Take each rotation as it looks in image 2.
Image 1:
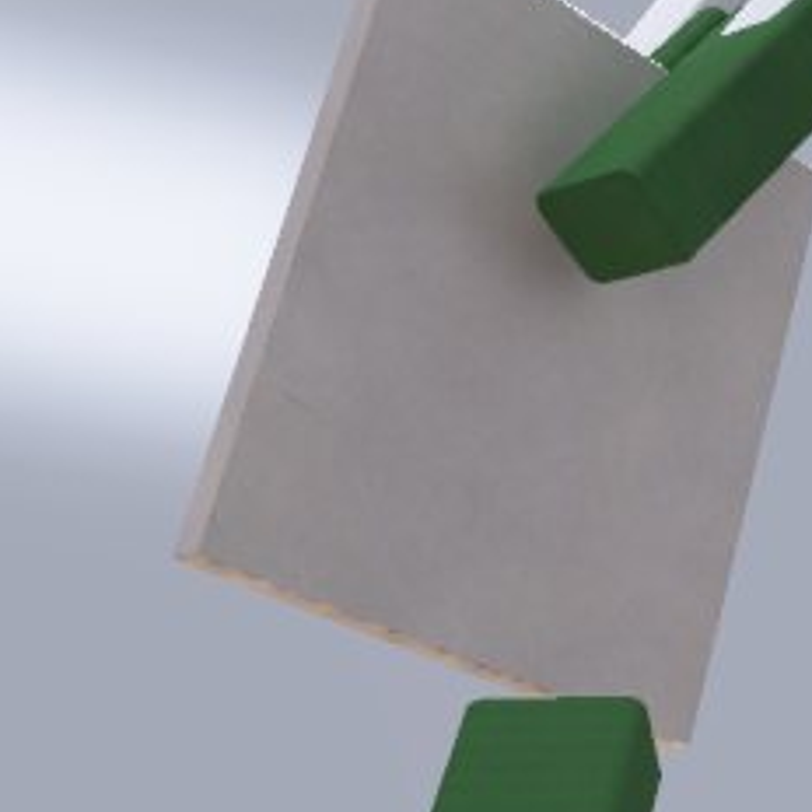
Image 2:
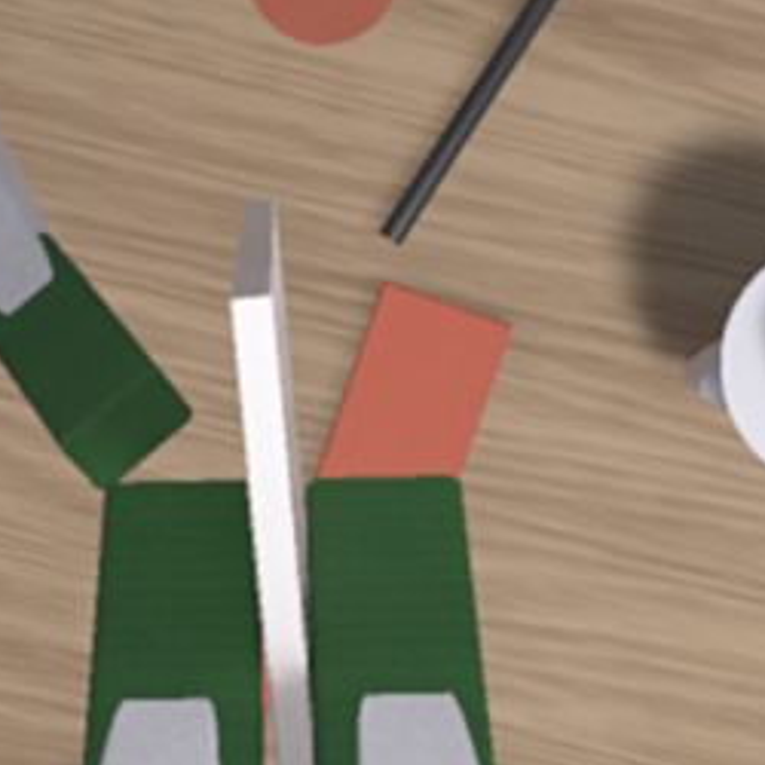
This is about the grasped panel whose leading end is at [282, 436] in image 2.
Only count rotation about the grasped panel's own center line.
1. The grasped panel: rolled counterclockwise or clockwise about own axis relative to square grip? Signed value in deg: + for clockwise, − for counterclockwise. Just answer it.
-4
